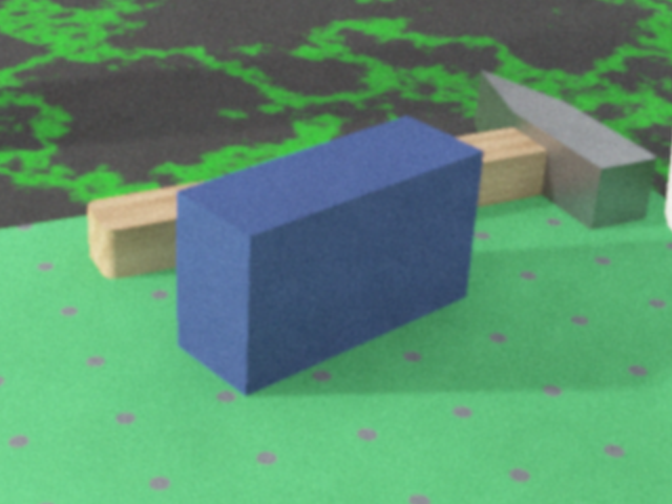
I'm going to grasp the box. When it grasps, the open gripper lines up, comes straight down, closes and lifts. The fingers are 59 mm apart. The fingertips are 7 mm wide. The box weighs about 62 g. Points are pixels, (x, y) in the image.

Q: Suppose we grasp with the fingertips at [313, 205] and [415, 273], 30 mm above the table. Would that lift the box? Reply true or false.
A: true
